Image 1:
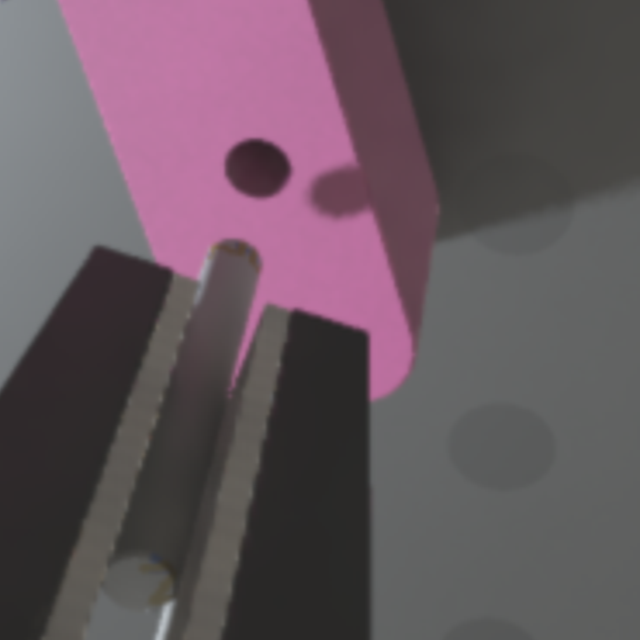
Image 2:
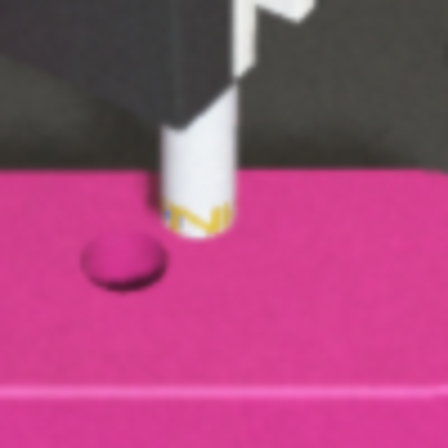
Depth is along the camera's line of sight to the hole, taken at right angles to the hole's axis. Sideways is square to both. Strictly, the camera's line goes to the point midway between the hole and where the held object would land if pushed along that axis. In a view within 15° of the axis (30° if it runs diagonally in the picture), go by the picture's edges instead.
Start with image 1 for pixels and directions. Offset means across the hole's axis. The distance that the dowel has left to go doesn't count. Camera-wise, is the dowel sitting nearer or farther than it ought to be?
farther
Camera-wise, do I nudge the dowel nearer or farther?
nearer
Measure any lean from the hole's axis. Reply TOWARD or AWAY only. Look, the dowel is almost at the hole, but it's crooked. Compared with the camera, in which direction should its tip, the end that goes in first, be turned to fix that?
TOWARD
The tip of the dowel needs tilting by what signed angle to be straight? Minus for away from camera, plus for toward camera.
+2°
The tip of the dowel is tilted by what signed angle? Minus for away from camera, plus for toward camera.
-2°
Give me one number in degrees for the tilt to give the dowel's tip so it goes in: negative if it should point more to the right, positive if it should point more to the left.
-3°
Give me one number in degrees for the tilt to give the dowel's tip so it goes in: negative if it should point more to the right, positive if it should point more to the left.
-3°
